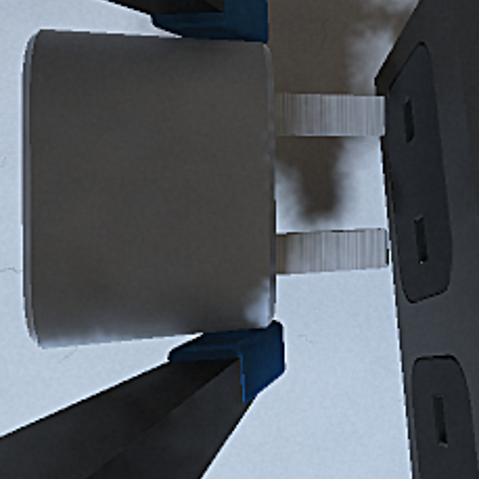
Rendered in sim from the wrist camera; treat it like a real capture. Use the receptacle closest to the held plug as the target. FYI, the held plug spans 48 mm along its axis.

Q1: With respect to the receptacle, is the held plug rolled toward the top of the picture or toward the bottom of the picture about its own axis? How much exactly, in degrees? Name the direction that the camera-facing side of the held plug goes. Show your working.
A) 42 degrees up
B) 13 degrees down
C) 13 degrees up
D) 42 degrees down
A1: Across its leading end, its midline runs from [384, 98] to [386, 266]
Matched to the receptacle, that would run from [379, 102] to [391, 266]
So it's rolled about 13° toward the bottom of the picture
Final answer: B

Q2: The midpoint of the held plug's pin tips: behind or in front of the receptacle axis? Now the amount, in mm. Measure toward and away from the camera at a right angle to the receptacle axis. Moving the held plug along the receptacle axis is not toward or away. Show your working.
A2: Leading end at [385, 182], receptacle at [414, 177]
Gap along the axis ≈ 6.4 mm
Pushed straight in, it lands at [422, 180]
Its miss has a component of 7.7 px toward the viewer
Scale that way ≈ 1.58 px/mm
Offset = 7.7 / 1.58 = 4.9 mm
Final answer: in front, 4.9 mm

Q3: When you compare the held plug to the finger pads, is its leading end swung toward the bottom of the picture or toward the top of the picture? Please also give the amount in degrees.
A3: down, 2 degrees

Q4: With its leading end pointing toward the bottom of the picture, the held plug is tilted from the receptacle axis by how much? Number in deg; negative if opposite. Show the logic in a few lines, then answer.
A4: Leading end at [385, 182]
30 mm back along its center line: [186, 185]
If it were straight, that would be at [186, 190]
The difference has a component of 4.8 px toward the top of the picture
At about 6.66 px/mm, that's 4.8 / 6.66 = 0.7 mm
Its back end leans asin(0.7 / 30) = 1° that way, so its leading end points toward the bottom of the picture
Final answer: 1

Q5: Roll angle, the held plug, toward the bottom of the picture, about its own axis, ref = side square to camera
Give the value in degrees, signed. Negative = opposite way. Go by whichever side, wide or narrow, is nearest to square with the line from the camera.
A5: 0

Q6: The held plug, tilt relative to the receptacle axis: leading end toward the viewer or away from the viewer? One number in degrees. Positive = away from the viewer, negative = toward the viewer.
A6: 0
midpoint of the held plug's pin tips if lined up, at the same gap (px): [378, 179]
